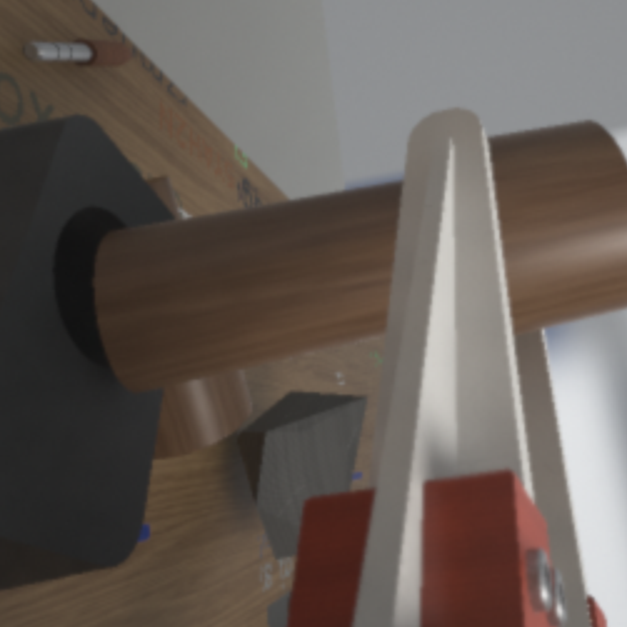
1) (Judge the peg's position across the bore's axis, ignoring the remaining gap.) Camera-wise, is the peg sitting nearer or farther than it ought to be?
nearer

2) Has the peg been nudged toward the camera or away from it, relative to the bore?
Toward it

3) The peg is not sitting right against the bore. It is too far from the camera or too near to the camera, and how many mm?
Too near to the camera, by 2.1 mm.

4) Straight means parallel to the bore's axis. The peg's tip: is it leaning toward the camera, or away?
toward

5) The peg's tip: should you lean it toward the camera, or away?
away

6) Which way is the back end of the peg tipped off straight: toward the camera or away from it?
The back end is tipped away from the camera.

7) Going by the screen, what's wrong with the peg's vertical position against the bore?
It's low

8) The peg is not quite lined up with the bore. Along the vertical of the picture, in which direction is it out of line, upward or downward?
Downward

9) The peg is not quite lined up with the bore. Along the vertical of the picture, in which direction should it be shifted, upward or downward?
Upward
